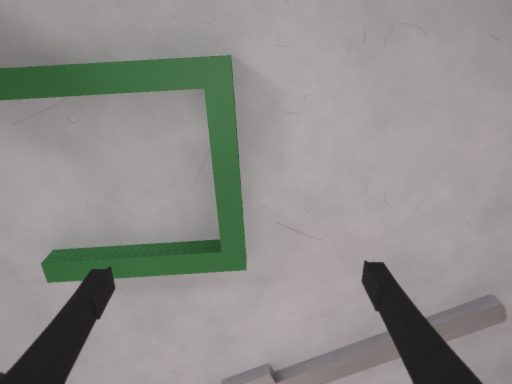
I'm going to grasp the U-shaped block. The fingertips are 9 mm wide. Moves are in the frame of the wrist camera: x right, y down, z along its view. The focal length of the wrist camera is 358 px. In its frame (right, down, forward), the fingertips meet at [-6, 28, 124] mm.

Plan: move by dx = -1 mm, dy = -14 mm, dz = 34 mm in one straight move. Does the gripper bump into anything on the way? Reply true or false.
false

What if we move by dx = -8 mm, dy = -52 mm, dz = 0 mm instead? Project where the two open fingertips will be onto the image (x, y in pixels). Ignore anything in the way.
[90, 124] and [339, 120]

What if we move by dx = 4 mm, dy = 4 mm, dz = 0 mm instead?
[125, 287] and [374, 281]
